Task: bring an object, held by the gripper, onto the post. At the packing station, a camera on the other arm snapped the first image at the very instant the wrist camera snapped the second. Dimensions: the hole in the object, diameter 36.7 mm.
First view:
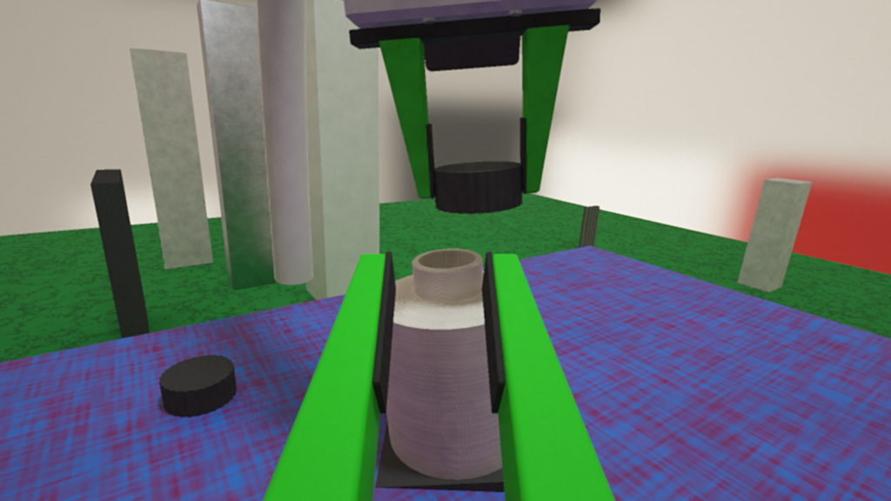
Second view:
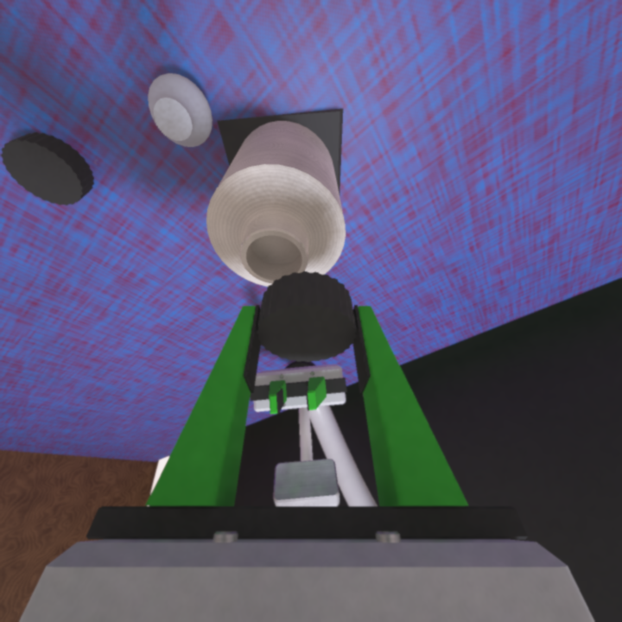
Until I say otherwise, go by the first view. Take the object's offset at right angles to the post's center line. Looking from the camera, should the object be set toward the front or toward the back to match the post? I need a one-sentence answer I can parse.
It should be set toward the back.
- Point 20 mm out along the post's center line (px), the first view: [444, 220]
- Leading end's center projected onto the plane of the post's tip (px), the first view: [480, 260]
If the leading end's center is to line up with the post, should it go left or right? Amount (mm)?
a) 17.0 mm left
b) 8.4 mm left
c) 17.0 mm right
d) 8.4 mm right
a
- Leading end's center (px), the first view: [478, 204]
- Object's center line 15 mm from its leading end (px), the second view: [306, 331]
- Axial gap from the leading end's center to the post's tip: 28.4 mm
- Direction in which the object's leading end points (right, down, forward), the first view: [0.07, 0.95, 0.31]
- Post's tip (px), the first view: [446, 258]
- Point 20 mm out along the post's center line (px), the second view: [270, 286]
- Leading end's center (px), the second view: [306, 305]
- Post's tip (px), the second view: [274, 260]
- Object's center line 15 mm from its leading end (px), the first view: [477, 172]
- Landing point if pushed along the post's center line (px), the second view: [306, 266]
